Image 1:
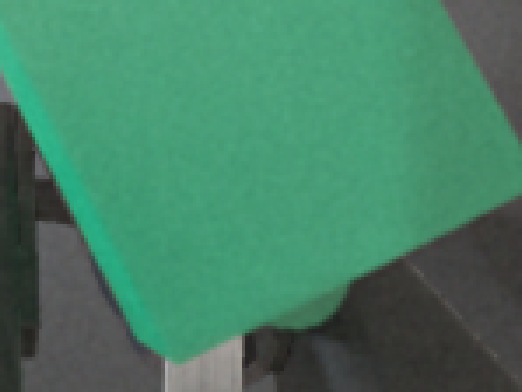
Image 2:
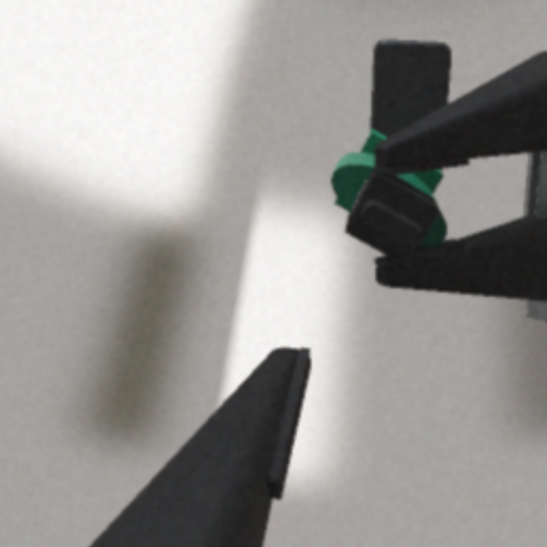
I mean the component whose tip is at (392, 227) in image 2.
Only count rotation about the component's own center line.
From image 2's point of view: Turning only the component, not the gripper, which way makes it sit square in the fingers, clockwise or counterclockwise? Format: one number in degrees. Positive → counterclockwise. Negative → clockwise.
29
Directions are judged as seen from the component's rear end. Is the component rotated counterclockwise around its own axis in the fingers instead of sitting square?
Yes
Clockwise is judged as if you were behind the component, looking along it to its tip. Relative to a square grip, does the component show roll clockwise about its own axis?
No
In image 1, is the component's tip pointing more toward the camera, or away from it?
Away
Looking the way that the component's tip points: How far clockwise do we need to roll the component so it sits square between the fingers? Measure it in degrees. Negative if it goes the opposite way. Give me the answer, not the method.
29
